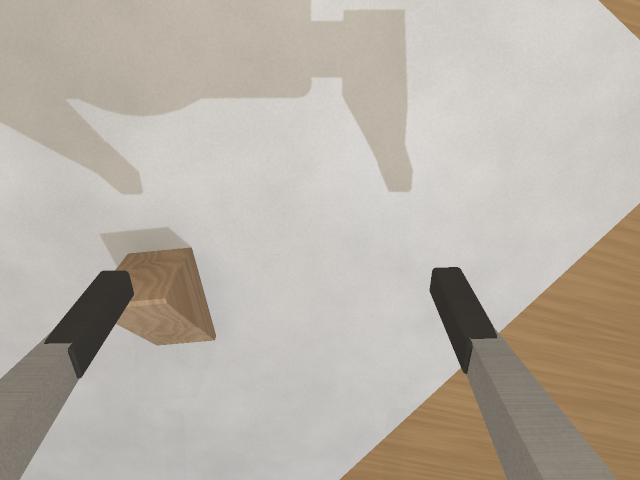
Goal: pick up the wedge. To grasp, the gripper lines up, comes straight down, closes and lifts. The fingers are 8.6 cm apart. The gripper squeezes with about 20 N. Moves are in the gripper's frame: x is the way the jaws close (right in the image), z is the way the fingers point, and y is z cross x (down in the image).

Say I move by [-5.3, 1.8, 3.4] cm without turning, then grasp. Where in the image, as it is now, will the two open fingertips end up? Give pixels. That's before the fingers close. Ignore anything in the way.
[33, 273] and [262, 270]

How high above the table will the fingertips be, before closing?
1.2 cm

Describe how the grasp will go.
It's held firmly, and lifts cleanly.

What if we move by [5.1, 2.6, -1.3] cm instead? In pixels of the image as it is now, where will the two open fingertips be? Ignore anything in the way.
[311, 380] and [605, 376]

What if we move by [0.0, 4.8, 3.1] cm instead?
[185, 338] and [398, 336]
